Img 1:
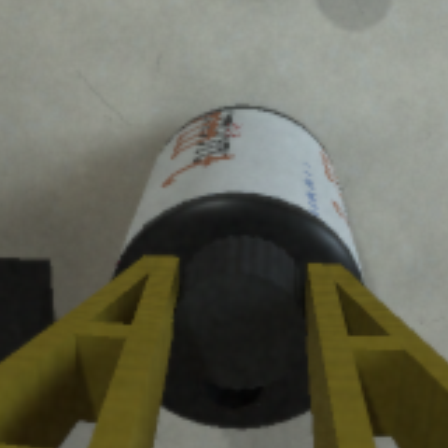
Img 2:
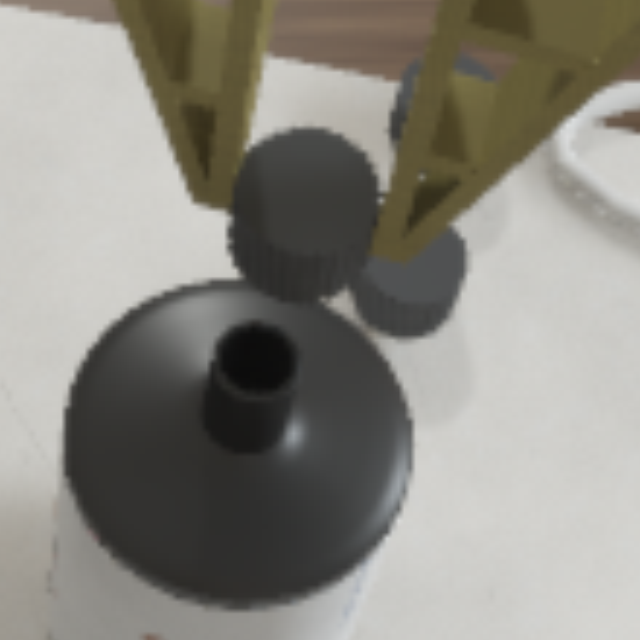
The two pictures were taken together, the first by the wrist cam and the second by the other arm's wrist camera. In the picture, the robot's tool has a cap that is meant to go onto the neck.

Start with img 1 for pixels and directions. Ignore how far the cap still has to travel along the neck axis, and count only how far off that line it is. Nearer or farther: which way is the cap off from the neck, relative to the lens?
Nearer
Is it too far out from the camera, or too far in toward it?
Too far in toward the camera, 16 mm.
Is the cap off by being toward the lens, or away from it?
Toward the lens, 16 mm.
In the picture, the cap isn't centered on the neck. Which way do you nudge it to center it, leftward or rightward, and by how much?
Leftward, 1 mm
